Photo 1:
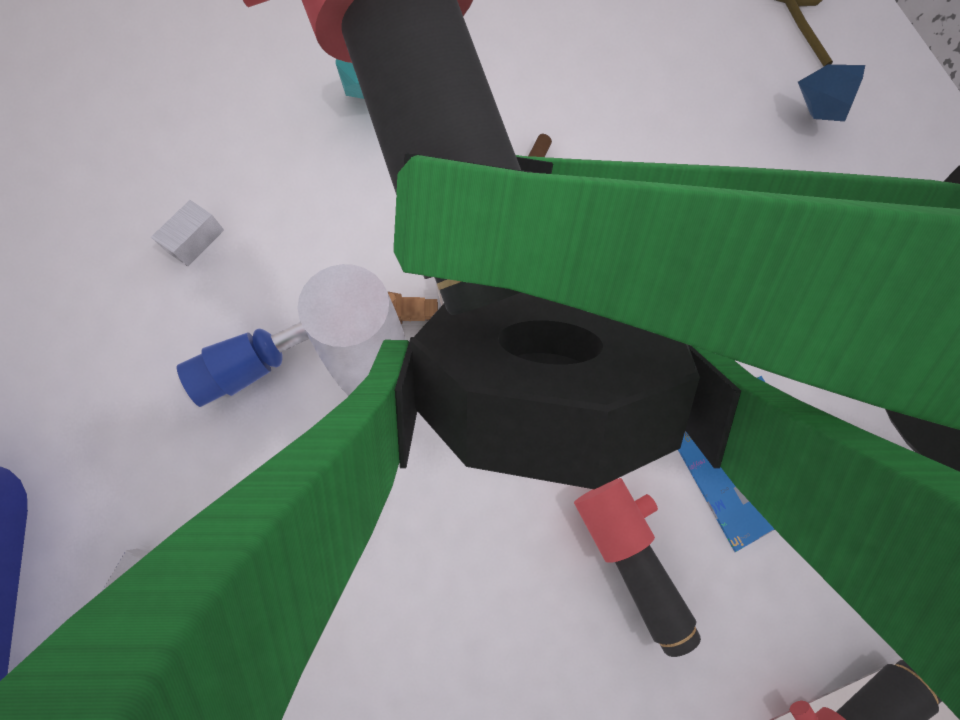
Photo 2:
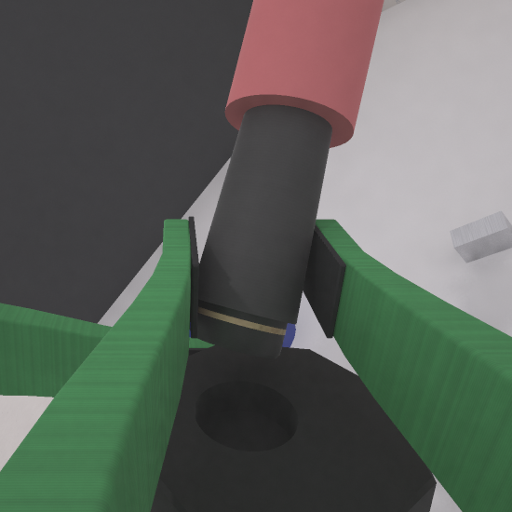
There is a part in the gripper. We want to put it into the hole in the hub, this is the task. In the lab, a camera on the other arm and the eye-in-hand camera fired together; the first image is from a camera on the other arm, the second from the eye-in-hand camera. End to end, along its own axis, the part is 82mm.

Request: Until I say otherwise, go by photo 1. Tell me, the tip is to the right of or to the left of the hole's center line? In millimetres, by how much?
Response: left, 10.2 mm
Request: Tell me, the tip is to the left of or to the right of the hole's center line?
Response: left
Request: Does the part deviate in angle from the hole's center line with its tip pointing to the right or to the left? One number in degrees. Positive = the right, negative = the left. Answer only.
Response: 23
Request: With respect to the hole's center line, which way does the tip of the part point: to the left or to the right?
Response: right
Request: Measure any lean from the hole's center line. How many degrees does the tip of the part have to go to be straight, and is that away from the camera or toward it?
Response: 15°, away from the camera
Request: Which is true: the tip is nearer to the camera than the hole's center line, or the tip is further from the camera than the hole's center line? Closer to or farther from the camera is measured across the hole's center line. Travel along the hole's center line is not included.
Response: nearer
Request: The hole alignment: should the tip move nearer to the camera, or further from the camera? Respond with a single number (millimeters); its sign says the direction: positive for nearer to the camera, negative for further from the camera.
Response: -1.9
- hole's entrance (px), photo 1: (549, 340)
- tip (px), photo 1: (498, 297)
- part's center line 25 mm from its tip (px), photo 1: (450, 161)
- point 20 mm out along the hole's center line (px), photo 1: (560, 236)
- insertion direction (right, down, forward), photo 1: [-0.02, 0.89, 0.46]
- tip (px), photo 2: (233, 345)
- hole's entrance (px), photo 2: (245, 412)
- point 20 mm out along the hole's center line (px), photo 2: (251, 321)
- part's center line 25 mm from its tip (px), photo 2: (260, 232)
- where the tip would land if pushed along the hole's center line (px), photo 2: (231, 380)
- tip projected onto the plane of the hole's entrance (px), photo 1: (496, 340)
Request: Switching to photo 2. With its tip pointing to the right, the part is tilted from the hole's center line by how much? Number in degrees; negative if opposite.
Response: -10
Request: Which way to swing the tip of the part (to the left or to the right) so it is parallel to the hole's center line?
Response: right
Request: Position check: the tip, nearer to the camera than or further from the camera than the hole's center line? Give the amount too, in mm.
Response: further, 9.9 mm
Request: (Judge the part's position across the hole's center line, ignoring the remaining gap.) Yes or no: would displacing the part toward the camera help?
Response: Yes
